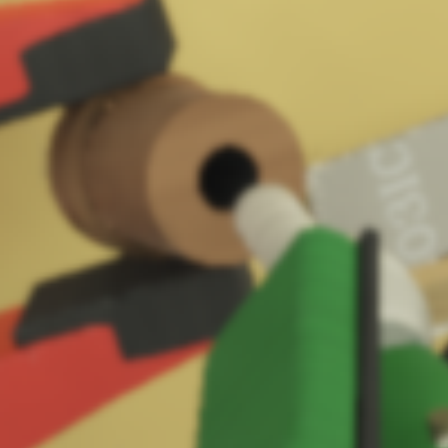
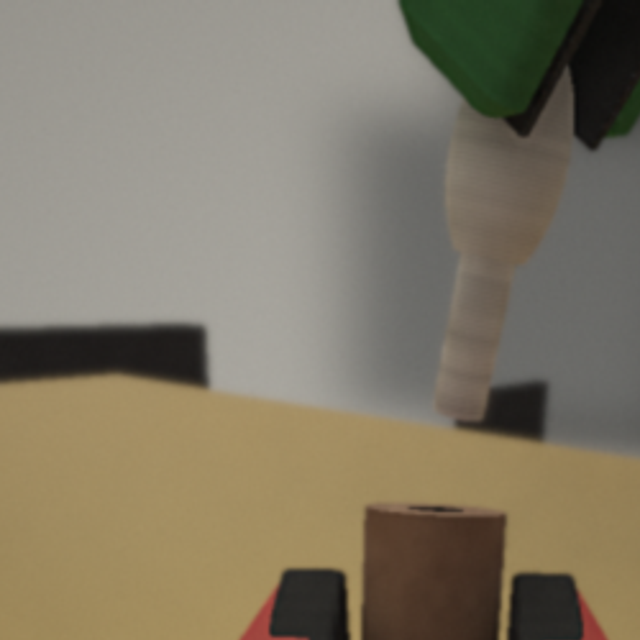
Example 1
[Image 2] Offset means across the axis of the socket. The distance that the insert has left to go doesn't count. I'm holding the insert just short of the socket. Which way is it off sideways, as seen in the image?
Right.

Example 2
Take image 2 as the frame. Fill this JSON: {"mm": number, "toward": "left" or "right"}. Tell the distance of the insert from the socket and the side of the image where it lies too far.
{"mm": 1.7, "toward": "right"}

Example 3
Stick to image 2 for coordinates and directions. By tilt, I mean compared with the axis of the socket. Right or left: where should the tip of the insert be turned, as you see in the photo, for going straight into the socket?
right

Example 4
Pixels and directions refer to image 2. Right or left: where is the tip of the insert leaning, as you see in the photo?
left

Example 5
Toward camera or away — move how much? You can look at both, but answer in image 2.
1.6 mm away from the camera.

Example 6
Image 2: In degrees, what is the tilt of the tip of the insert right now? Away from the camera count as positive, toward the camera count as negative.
+13.8°

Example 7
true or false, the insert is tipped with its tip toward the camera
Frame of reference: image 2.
false
